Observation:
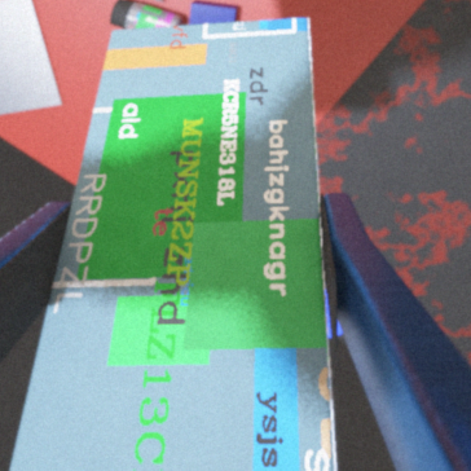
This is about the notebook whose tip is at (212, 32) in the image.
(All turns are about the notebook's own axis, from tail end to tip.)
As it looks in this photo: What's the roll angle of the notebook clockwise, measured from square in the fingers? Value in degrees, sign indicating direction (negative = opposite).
-3

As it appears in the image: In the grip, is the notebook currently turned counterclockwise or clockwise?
counterclockwise

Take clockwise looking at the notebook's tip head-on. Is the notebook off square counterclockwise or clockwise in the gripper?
clockwise

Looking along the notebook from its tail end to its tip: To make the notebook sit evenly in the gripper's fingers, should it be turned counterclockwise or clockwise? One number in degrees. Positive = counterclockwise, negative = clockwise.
-3
